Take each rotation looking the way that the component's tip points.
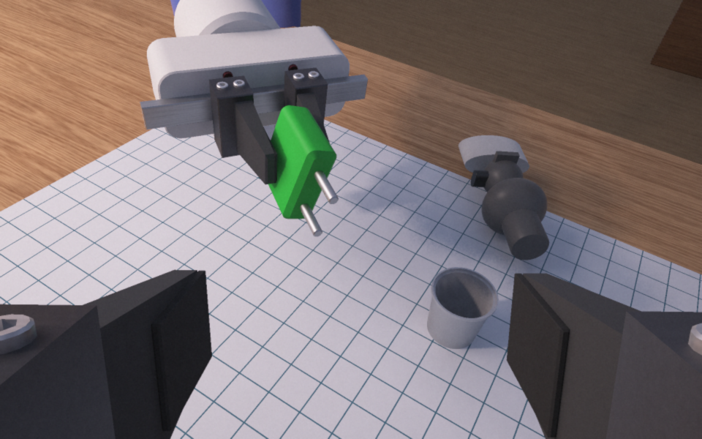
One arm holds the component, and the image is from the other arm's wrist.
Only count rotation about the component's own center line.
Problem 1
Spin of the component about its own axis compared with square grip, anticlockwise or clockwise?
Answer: anticlockwise

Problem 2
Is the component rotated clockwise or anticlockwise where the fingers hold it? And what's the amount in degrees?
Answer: anticlockwise, 17°
